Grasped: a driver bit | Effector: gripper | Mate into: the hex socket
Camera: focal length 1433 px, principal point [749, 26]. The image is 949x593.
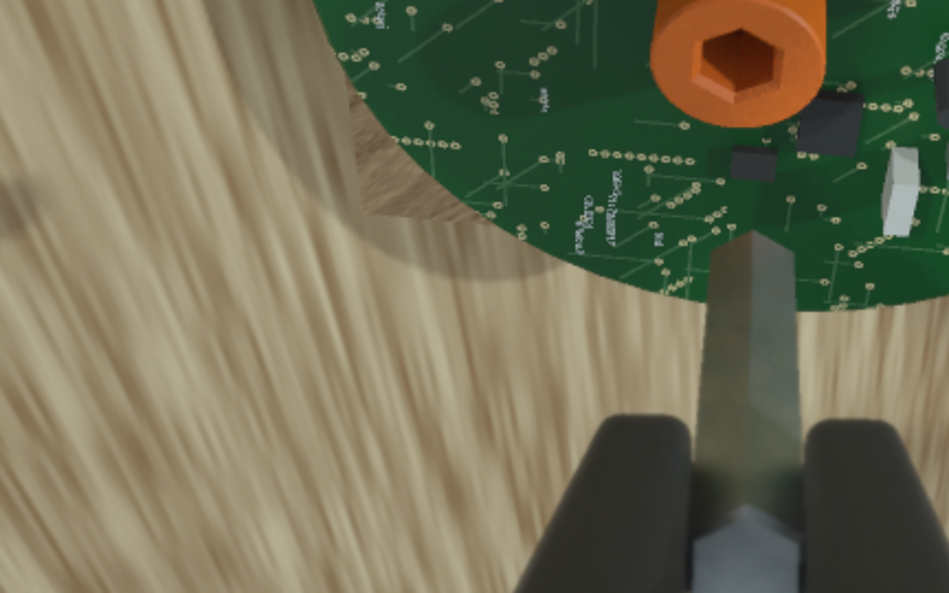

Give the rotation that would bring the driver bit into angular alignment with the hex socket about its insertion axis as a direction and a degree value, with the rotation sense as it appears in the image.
clockwise 4 deg

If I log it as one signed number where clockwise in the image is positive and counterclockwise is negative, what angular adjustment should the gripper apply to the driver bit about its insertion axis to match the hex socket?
4°

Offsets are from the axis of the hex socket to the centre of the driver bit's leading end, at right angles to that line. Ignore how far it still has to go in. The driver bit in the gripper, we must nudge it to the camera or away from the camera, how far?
To the camera, 1 mm.

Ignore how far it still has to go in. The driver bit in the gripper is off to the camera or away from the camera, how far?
Away from the camera, 1 mm.

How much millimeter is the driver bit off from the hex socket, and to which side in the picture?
3 mm to the right

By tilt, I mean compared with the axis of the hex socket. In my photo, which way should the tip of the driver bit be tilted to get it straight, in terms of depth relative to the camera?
Toward the camera

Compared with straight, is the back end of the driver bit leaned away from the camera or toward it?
Toward the camera

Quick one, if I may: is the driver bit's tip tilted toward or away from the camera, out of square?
Away
